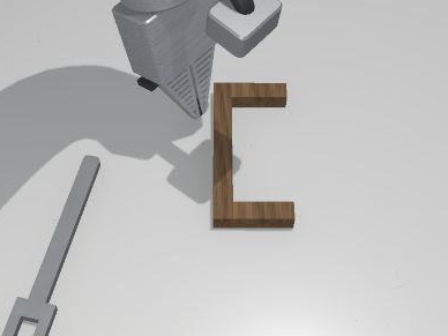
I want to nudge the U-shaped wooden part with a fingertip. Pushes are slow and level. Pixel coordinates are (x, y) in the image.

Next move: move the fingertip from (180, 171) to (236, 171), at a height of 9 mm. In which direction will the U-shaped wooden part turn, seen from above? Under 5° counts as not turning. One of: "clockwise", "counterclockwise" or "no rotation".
counterclockwise

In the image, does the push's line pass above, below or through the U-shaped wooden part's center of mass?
Below it
